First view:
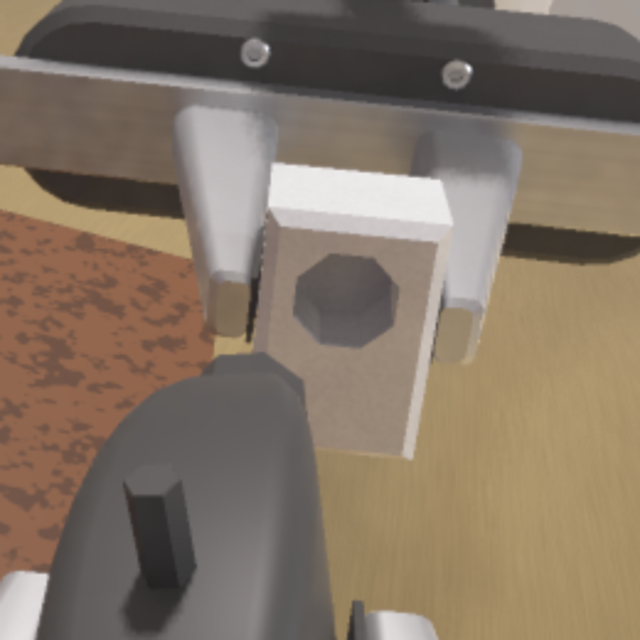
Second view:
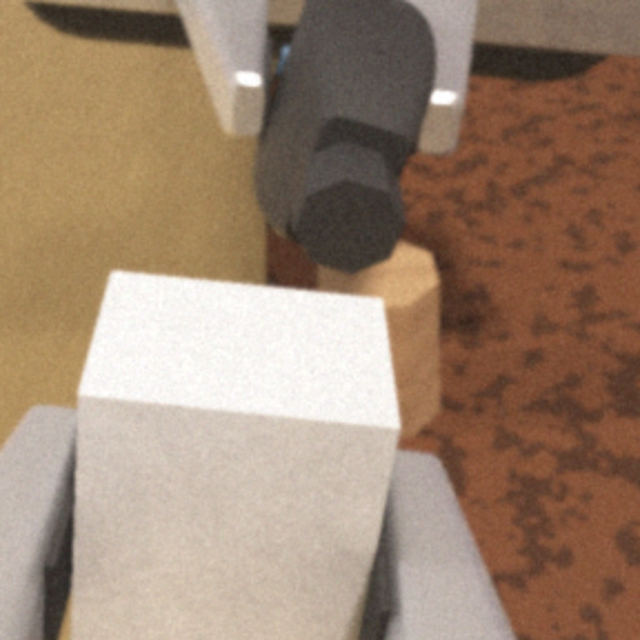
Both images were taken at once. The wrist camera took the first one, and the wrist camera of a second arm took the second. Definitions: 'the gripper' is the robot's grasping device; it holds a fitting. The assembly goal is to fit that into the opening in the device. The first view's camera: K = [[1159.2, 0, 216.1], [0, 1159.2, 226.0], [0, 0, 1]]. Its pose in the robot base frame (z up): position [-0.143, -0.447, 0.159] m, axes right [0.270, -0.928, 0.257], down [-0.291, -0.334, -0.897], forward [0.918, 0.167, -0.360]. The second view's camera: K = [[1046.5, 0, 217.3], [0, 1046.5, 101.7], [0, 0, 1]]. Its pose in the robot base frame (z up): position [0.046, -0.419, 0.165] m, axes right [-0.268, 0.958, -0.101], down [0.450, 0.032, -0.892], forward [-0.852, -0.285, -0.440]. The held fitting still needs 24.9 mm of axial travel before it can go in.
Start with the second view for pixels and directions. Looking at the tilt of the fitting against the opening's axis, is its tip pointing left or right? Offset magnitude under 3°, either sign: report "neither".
neither

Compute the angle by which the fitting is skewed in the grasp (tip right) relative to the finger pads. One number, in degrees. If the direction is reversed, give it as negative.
-2

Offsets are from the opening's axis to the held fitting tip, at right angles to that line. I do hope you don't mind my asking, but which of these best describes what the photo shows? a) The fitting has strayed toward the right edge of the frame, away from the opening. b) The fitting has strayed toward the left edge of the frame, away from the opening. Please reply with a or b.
a

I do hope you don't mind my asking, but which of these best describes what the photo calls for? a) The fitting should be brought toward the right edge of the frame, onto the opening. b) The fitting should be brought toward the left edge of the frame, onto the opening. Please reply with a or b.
b

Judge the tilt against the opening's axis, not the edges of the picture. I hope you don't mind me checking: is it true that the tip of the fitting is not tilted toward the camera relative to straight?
No

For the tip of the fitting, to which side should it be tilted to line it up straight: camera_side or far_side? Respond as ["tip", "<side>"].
["tip", "far_side"]
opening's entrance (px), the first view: (345, 301)
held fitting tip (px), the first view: (248, 400)
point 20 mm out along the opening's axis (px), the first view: (350, 392)
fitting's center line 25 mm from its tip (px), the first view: (222, 580)
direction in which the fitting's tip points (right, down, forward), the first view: [0.10, -0.42, 0.90]
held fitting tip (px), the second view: (348, 227)
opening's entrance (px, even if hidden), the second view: (241, 378)
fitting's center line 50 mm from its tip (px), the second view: (338, 62)
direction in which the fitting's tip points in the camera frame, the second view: [-0.08, 0.38, -0.92]
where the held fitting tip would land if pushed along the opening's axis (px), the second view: (364, 383)
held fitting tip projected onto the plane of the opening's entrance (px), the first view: (259, 287)
